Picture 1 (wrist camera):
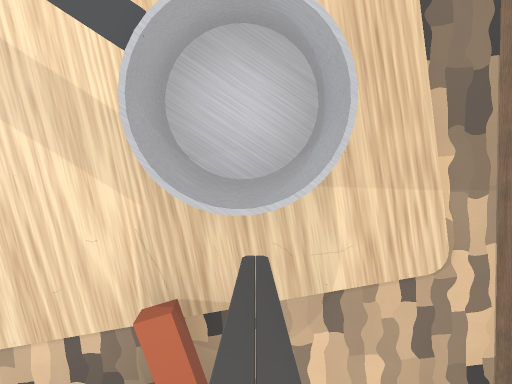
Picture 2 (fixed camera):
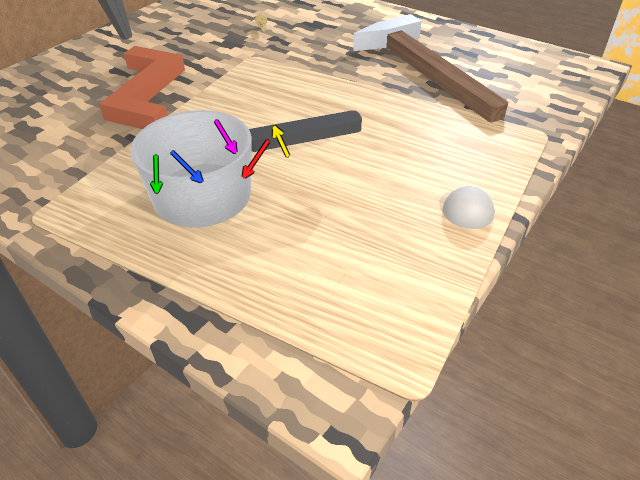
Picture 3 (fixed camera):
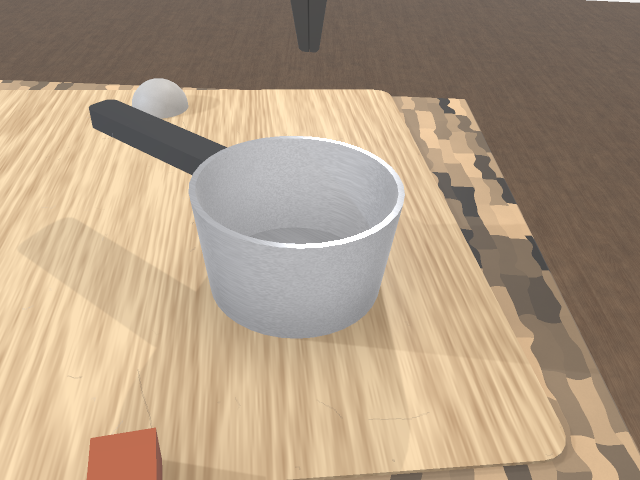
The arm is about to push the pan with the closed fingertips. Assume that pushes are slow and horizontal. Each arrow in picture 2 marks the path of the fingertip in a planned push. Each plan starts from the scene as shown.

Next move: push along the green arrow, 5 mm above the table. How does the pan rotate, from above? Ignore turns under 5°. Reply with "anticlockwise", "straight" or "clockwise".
anticlockwise

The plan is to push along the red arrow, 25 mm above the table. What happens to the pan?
It slides, and turns clockwise by about 15° (seen from above).

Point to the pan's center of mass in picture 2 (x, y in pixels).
(206, 172)

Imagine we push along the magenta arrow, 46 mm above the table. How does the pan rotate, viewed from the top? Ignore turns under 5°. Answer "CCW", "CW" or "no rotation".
CW
